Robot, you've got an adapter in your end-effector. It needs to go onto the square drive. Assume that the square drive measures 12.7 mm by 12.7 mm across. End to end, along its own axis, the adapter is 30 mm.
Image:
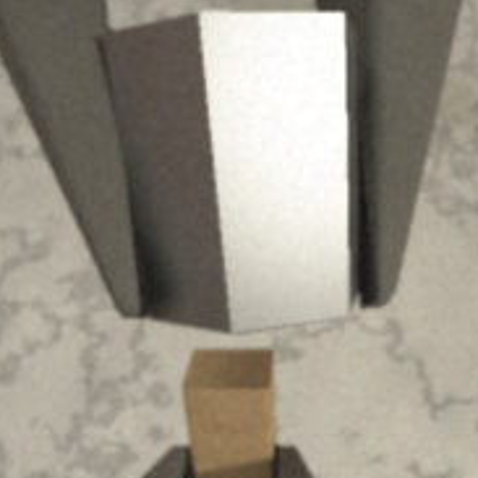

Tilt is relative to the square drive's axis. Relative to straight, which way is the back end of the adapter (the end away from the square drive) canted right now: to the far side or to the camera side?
Far side
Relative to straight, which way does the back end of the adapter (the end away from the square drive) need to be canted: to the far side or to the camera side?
Camera side
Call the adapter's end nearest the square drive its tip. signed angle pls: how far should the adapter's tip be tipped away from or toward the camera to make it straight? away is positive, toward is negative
+11°
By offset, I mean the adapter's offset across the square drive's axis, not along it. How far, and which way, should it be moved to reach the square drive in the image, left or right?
4.7 mm left
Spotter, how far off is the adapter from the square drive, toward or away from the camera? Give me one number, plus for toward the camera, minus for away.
+5.8 mm
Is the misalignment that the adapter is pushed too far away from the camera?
No
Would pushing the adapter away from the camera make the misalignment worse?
No
